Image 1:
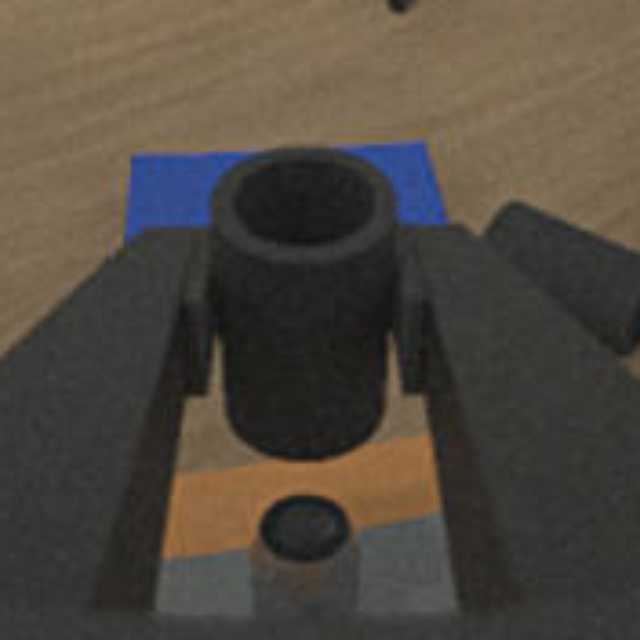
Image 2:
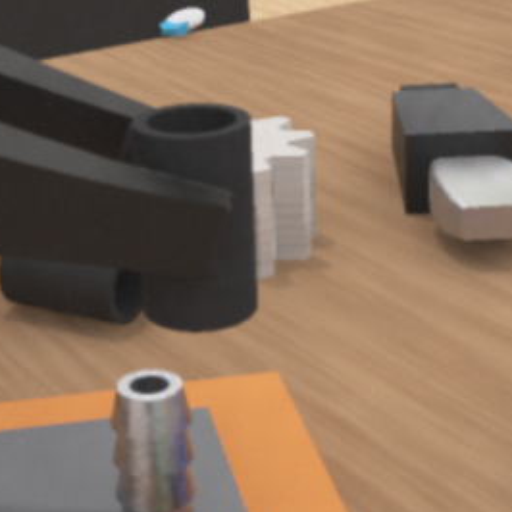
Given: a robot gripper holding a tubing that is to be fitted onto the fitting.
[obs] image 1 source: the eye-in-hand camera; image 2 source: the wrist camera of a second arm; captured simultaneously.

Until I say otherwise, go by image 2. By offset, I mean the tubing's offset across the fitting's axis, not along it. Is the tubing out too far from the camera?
No
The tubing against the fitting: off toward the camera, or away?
toward the camera
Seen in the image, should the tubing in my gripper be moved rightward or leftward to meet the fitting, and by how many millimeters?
Leftward, 7.6 mm
